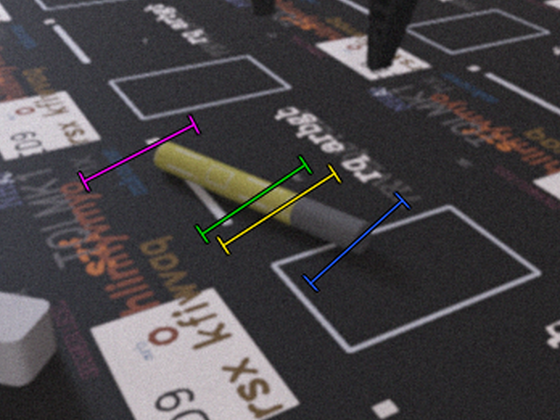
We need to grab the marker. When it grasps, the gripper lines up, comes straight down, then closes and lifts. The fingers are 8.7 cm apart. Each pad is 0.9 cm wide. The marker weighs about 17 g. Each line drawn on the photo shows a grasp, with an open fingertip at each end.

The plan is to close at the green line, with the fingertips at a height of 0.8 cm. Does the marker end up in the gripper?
Yes
